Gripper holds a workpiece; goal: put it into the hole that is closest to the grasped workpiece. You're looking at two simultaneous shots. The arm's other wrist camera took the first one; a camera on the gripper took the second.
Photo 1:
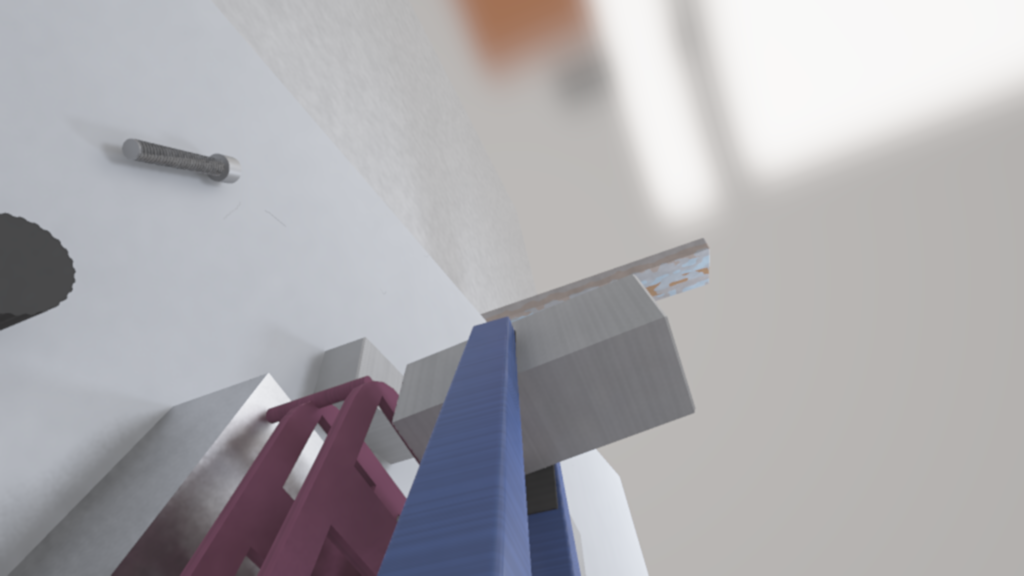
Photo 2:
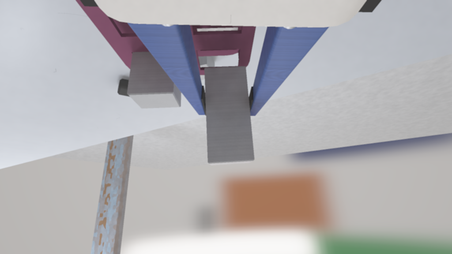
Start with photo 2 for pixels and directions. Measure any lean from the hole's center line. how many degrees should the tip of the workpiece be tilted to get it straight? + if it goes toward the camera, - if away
-5°
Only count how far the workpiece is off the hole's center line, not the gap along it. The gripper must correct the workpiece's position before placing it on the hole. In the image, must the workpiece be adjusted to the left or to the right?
To the left
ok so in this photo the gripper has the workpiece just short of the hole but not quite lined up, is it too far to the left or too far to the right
too far to the right
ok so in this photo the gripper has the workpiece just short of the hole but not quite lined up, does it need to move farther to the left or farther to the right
farther to the left
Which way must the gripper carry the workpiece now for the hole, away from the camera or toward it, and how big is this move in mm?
Toward the camera, 6 mm.
